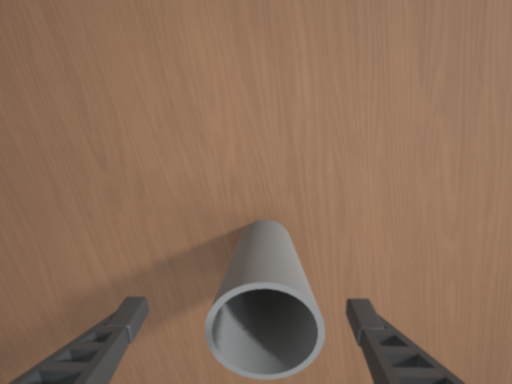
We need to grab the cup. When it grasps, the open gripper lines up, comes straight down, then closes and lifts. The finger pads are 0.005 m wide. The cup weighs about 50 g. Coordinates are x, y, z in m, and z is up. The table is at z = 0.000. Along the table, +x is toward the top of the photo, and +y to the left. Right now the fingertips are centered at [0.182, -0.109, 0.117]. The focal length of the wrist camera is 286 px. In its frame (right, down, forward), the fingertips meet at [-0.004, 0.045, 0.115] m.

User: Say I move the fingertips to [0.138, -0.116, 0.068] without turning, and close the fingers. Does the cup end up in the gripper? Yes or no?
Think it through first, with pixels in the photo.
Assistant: Open fingertips: [200, 312] and [330, 313]
Their height above the table: 0.068 m
Way in: clear.
The fingers overlap it by 0.029 m from their tips.
Width at the pads: 0.055 m
Once gripped, the pads press on it about 10° from head-on.
Weight: about 50 g
Center of mass: [264, 276], 0.012 m horizontally from the middle of where it's gripped
The pads can hold that.
Answer: Yes
